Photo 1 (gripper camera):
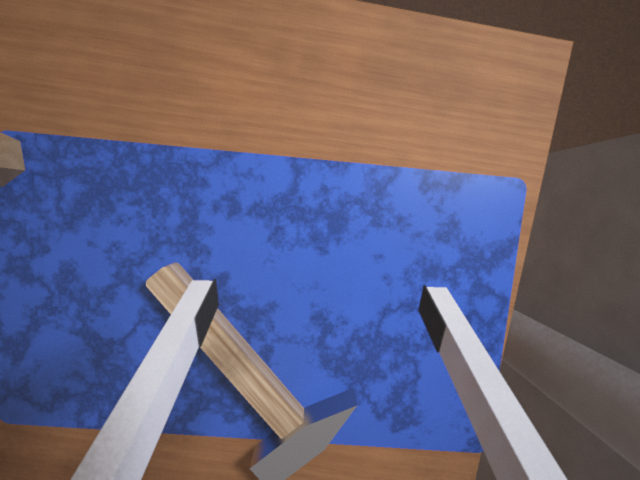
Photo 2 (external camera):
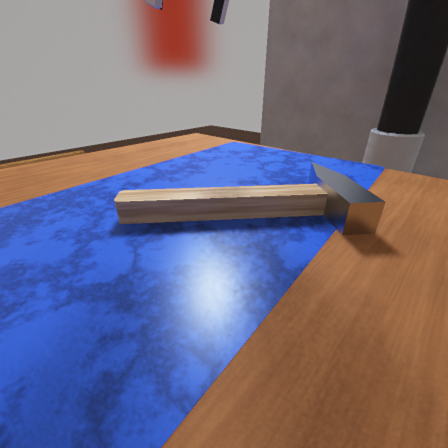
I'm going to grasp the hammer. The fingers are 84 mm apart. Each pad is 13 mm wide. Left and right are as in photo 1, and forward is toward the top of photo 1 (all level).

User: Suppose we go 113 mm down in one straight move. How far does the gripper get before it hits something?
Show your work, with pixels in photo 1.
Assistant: Path of the gripper's tip: [320, 294] to [315, 254]
Height above the table: 163 mm to 50 mm
Nothing is in the way.
Answer: All the way
